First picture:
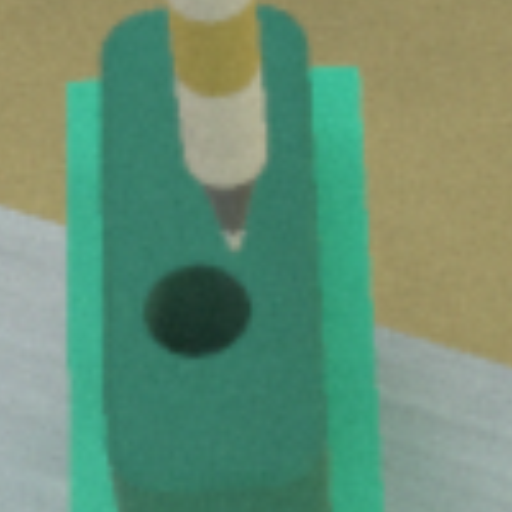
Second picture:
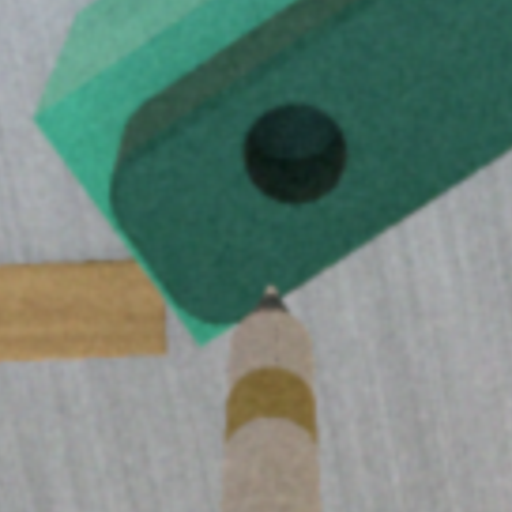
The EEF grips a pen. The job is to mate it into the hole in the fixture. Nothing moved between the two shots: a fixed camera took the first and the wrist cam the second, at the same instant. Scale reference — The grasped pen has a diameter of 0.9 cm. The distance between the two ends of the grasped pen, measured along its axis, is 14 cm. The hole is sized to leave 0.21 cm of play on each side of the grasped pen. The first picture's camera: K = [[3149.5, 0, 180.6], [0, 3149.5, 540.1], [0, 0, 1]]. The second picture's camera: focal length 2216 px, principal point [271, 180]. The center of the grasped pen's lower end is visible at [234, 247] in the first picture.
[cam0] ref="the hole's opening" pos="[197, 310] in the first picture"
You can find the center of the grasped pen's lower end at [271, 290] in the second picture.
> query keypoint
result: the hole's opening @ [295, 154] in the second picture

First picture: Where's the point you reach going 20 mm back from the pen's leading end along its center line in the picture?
[225, 150]
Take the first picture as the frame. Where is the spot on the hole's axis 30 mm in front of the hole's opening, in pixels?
[181, 178]
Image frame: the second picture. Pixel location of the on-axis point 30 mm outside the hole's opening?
[297, 223]
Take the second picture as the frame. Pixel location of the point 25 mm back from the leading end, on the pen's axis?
[271, 366]
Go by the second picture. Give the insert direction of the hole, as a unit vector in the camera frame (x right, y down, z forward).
[0.00, -0.27, 0.96]
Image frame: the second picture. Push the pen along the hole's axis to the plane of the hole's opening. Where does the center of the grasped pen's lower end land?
[271, 222]
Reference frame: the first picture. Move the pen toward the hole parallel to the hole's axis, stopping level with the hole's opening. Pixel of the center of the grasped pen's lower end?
[245, 362]
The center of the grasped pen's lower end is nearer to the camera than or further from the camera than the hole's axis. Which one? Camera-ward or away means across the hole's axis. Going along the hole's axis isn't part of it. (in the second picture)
further
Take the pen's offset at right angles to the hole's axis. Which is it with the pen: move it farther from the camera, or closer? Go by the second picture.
Move it closer to the camera, 9.0 mm.
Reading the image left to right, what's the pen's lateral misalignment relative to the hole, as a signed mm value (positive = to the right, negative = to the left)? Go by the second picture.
-3.2 mm
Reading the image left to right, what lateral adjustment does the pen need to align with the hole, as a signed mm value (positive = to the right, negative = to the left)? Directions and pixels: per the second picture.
+3.2 mm
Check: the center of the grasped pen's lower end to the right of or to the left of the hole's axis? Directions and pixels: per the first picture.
right
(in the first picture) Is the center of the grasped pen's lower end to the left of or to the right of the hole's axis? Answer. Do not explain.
right
